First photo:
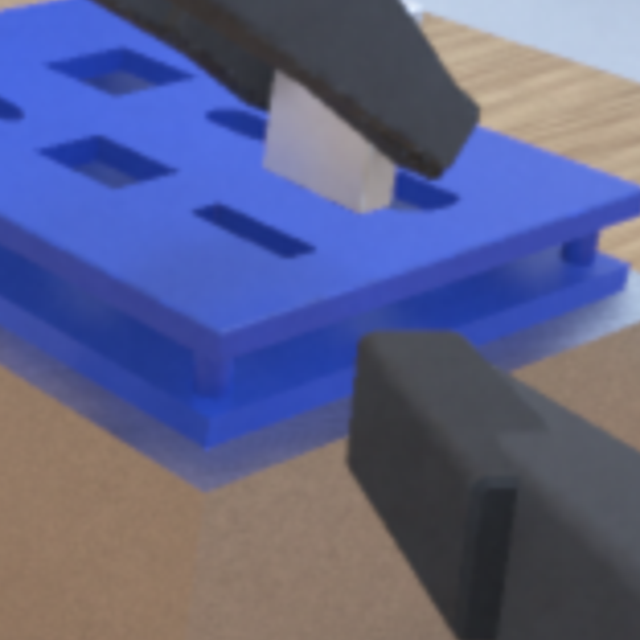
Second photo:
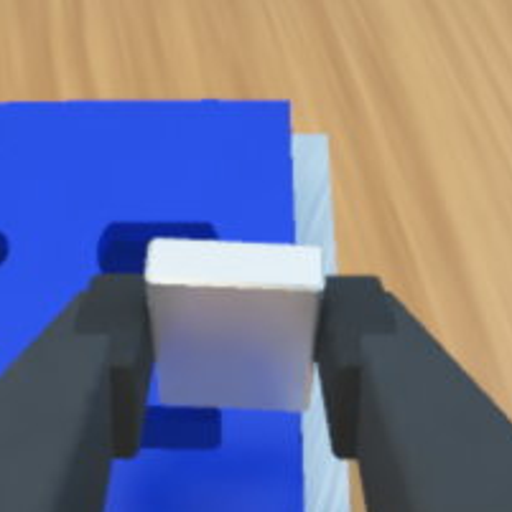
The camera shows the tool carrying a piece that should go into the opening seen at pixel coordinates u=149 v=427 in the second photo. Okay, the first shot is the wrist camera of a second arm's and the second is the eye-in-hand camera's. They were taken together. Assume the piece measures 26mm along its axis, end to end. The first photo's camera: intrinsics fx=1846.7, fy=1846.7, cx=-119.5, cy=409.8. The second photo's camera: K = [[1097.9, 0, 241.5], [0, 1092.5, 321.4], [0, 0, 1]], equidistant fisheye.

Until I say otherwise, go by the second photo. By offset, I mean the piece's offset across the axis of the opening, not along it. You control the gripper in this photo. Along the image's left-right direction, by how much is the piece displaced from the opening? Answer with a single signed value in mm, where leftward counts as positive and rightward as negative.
-11.1 mm
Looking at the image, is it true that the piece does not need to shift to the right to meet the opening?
Yes
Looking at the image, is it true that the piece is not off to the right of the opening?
No
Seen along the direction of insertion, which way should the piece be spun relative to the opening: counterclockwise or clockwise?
It should be spun counterclockwise.
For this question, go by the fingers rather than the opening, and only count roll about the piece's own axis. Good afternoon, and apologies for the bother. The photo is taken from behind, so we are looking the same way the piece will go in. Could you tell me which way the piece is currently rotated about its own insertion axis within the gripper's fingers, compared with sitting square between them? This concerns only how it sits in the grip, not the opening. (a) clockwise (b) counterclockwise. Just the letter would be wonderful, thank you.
a
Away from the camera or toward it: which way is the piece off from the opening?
toward
